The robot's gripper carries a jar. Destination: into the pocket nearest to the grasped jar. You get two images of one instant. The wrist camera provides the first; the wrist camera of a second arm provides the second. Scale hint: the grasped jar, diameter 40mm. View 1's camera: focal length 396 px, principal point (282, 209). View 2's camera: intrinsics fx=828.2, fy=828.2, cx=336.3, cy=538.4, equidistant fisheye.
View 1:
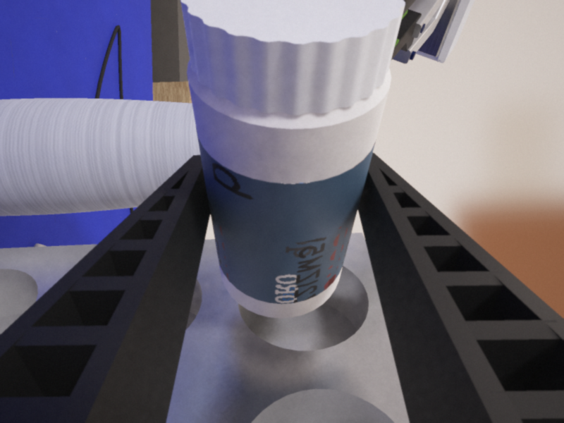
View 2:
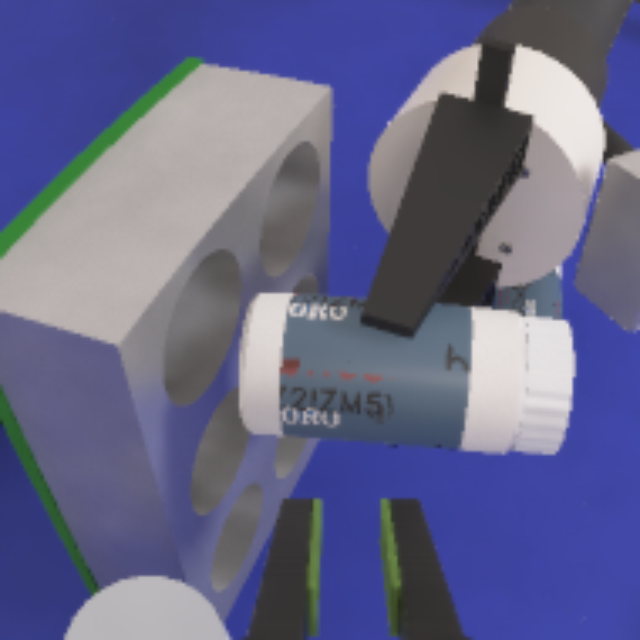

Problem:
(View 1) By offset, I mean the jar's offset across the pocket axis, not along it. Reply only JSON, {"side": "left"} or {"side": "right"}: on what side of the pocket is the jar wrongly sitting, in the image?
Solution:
{"side": "left"}
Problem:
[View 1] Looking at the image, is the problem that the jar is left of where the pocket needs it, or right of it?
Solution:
It's left of it.
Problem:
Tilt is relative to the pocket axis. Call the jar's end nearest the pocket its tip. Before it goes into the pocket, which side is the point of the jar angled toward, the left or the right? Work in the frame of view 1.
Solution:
It's angled toward the left.
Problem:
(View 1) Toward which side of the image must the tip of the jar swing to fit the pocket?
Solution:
Right
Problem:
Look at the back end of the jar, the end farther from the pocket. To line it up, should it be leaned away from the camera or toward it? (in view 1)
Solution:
Away
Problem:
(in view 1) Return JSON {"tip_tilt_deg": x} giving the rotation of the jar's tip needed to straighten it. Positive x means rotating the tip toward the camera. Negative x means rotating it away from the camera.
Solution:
{"tip_tilt_deg": 16}
